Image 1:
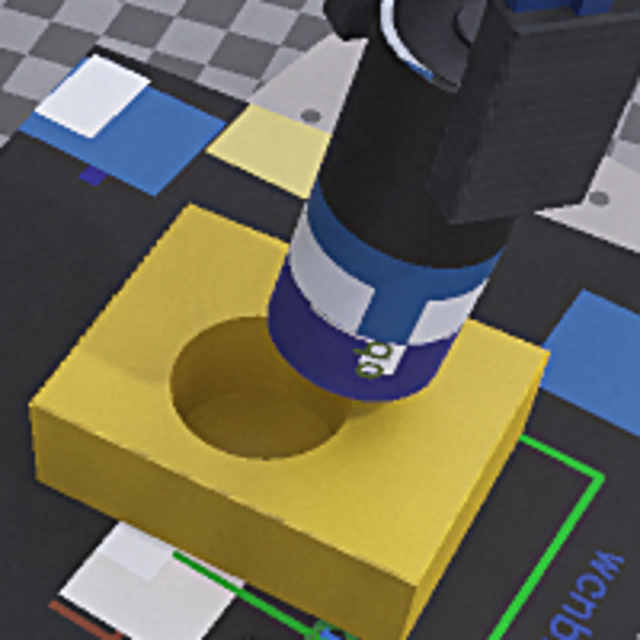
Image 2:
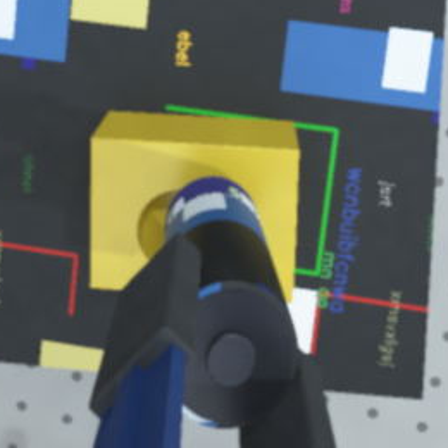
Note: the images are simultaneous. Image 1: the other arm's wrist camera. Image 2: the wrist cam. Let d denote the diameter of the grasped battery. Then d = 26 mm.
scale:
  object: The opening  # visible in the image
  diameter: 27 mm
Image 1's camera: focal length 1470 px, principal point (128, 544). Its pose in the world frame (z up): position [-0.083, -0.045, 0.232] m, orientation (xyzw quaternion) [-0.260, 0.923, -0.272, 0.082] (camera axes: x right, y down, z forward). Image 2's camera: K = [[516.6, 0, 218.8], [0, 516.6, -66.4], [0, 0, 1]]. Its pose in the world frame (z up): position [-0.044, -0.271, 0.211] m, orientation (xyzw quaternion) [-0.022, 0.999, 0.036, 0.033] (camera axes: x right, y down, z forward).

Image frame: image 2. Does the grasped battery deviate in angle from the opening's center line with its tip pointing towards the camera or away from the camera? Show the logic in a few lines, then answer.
Tip at (211, 223)
50 mm back along its center line: (230, 356)
If it were straight, that would be at (189, 393)
The difference has a component of 40.3 px towards the camera
At about 5.05 px/mm, that's 40.3 / 5.05 = 8.0 mm
Its rear end leans asin(8.0 / 50) = 9° that way, so its tip points away from the camera
Final answer: away

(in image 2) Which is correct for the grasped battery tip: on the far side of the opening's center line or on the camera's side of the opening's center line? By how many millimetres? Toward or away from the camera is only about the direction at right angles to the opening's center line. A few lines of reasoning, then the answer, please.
Image 2: tip at (211, 223), opening at (181, 233)
Image 1: tip at (354, 333), opening at (261, 385)
Let g be the gap along the axis, d the offset away from image 2's camera, and s the offset to the right in image 2
s ≈ 8.1 mm
In image 2 it looks -4.1 mm out along the axis: 0.57 g + 0.82 d - 0.03 s = -4.1
In image 1 it looks 8.5 mm out along the axis: 0.63 g - 0.66 d - 0.4 s = 8.5
Solving: g = 7.9 mm, d = -10.2 mm
Final answer: camera's side, 10.2 mm

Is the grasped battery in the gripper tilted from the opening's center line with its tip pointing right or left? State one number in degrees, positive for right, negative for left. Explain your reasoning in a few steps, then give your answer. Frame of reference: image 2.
Tip at (211, 223)
50 mm back along its center line: (230, 356)
If it were straight, that would be at (189, 393)
The difference has a component of 34.3 px right
At about 5.47 px/mm, that's 34.3 / 5.47 = 6.3 mm
Its rear end leans asin(6.3 / 50) = 7° that way, so its tip points left
Final answer: -7
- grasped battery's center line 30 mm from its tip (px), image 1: (428, 170)
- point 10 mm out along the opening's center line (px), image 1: (266, 340)
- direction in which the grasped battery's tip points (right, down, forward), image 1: [-0.19, 0.57, 0.80]
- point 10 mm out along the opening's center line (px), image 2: (176, 256)
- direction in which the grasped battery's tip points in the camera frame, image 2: [-0.08, 0.07, 0.99]
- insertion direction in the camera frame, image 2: [0.07, -0.07, 1.00]
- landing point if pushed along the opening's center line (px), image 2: (213, 206)
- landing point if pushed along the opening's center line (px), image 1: (347, 369)

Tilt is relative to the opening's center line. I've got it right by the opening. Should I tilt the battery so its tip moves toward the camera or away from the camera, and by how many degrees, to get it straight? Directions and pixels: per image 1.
Tip away from the camera, 5°

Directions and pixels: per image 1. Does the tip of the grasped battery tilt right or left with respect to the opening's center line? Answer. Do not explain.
left
